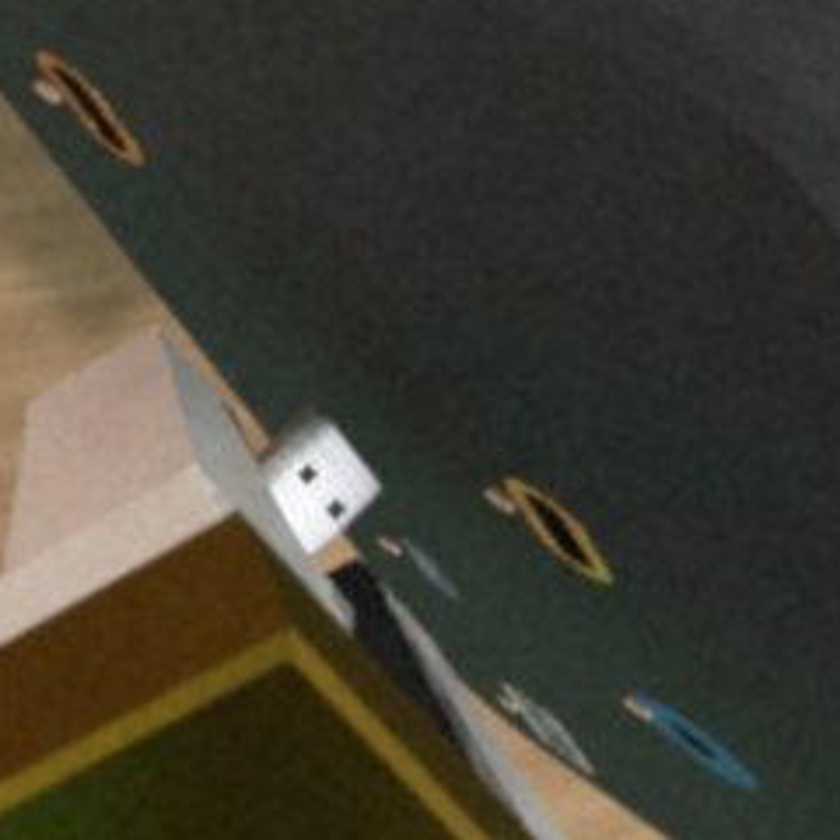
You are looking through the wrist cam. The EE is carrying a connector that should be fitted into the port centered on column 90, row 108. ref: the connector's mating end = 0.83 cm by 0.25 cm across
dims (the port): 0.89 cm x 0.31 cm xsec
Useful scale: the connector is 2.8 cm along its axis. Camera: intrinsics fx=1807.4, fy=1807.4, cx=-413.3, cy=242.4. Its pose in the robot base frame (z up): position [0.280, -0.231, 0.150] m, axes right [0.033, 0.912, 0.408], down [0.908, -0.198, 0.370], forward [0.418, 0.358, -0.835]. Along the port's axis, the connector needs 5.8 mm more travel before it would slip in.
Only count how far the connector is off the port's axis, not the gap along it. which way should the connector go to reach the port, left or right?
left
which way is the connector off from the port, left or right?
right
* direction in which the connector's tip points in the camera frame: [0.71, -0.70, 0.00]
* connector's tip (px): (346, 446)
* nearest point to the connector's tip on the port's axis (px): (30, 173)
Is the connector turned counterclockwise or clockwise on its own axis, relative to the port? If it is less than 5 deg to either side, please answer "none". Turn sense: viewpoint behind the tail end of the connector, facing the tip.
counterclockwise
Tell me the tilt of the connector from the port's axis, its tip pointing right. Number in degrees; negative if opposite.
2.3
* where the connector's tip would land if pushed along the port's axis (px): (408, 378)
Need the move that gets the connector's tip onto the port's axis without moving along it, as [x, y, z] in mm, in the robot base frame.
[-14.3, -11.8, -18.0]
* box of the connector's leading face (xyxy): [308, 404, 384, 487]
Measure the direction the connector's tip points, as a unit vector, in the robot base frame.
[-0.62, 0.78, 0.03]
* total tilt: 2.3 deg
